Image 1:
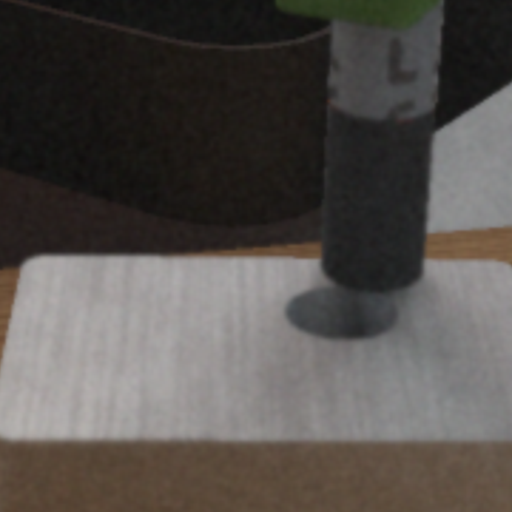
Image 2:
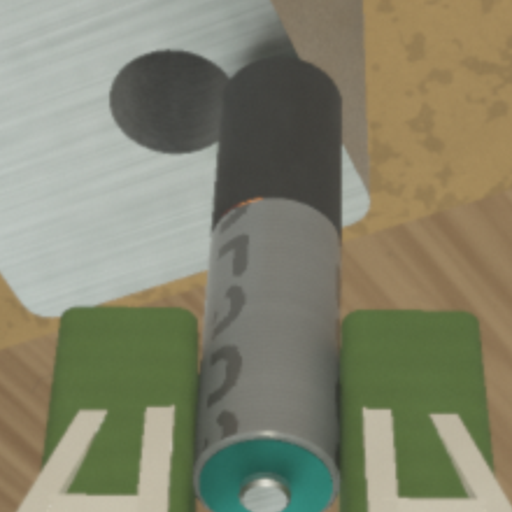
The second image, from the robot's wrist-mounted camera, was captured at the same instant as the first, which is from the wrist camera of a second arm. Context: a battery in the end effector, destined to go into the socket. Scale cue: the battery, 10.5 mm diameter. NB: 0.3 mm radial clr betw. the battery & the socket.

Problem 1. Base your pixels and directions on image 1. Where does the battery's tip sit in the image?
(371, 270)
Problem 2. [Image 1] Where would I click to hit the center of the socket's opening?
(342, 312)
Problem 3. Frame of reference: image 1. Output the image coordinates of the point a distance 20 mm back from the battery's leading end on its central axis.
(382, 87)
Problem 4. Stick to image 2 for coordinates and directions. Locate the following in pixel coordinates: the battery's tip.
(281, 103)
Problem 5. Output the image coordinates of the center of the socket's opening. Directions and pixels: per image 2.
(173, 103)
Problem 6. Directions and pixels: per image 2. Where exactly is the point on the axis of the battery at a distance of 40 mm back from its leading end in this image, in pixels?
(267, 444)
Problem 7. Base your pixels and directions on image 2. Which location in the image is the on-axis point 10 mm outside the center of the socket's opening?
(167, 175)
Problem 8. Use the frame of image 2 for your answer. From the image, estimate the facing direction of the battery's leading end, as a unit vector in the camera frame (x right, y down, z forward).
[0.02, -0.72, 0.70]
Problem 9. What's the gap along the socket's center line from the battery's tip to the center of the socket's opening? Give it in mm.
0.2 mm
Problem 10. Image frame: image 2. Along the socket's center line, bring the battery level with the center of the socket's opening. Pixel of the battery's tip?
(281, 102)
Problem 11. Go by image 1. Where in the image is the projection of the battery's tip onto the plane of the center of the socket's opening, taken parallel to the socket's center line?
(371, 272)
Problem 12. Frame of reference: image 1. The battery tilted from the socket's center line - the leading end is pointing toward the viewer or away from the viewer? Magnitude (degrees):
away, 1 degree
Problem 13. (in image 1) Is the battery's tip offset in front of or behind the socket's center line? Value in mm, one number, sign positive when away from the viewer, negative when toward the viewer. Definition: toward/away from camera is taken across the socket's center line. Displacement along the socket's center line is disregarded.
+9.0
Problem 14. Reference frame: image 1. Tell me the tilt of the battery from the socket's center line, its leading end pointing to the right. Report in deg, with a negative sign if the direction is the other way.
0
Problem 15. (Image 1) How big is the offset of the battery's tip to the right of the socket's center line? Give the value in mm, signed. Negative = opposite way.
+2.7
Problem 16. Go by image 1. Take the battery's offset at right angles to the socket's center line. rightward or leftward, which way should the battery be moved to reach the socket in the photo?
leftward
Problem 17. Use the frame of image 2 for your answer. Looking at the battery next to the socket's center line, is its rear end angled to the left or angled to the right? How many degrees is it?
left, 1 degree
